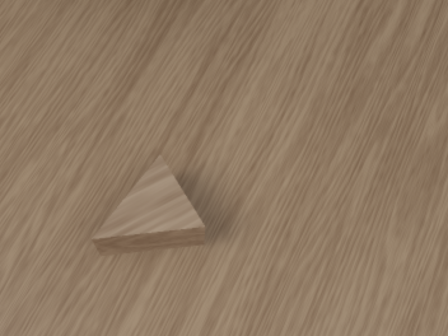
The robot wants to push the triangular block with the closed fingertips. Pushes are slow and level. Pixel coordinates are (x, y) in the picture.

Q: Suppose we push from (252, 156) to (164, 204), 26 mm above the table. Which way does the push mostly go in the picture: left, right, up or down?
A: left

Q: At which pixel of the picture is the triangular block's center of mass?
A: (154, 216)

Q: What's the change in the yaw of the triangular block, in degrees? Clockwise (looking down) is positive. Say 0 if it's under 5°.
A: 0
